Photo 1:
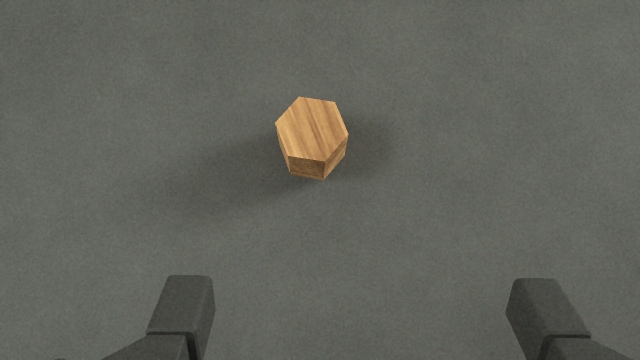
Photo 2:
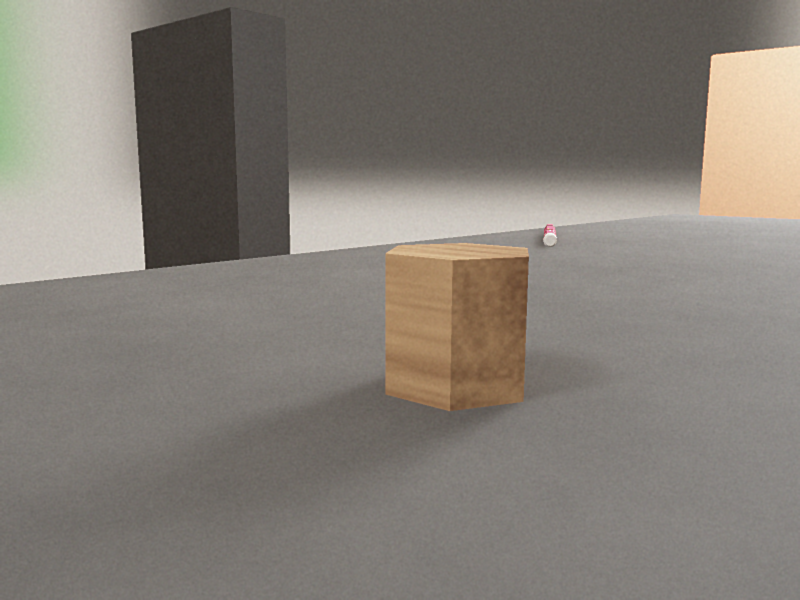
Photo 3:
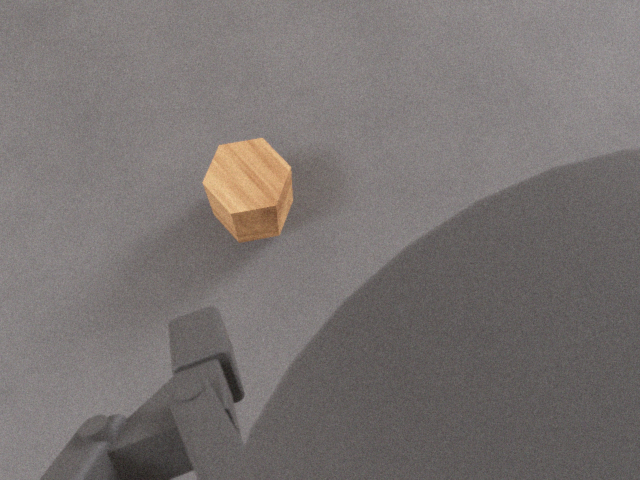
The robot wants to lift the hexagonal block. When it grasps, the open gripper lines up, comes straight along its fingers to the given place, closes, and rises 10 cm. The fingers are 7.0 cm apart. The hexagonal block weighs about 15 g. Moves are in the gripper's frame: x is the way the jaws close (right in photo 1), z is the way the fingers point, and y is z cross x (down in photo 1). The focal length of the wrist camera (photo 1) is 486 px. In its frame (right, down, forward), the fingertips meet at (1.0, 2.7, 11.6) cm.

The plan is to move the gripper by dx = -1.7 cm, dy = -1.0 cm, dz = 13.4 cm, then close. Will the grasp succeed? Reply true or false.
false
